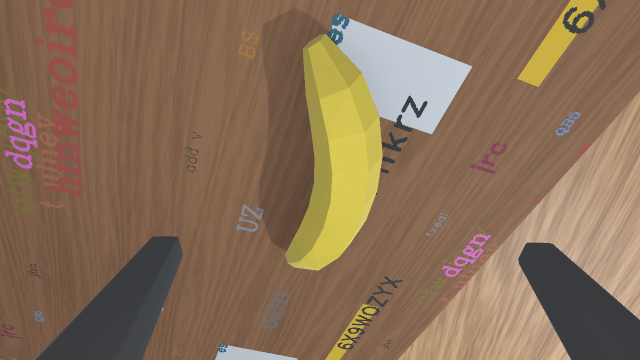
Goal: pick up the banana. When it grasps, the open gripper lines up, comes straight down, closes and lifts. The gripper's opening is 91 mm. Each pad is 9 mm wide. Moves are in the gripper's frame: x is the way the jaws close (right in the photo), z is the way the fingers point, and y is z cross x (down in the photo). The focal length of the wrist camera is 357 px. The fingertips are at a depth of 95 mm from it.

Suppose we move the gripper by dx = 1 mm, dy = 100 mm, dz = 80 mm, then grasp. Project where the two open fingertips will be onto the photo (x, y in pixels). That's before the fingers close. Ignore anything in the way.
[257, 268] and [406, 270]

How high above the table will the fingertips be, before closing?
16 mm

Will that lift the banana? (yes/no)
no

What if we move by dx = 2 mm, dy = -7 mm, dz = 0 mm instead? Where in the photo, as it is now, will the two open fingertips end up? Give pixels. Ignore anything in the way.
[184, 226] and [539, 232]
